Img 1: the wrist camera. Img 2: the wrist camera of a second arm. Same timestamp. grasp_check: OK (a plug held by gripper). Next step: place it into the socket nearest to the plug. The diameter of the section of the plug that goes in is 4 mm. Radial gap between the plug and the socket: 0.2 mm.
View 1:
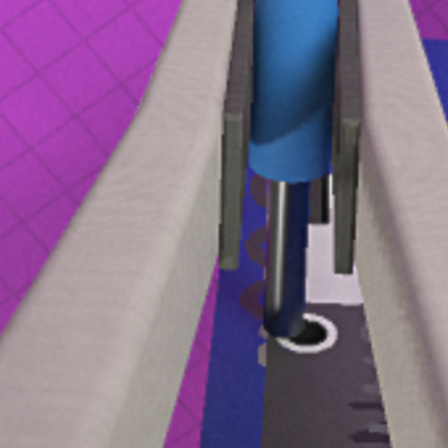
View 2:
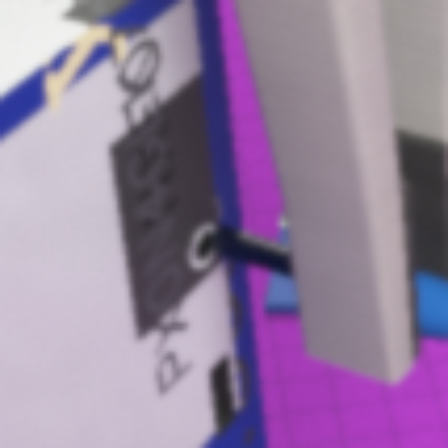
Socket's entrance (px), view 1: [305, 332]
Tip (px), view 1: [283, 330]
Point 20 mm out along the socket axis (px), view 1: [313, 143]
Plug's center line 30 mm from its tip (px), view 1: [294, 42]
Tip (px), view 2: [214, 237]
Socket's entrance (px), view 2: [204, 246]
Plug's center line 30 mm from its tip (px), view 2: [410, 301]
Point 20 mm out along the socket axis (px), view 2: [332, 288]
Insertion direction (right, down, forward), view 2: [-0.84, -0.22, 0.50]
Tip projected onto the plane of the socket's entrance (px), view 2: [213, 237]
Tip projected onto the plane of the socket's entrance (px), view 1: [283, 332]
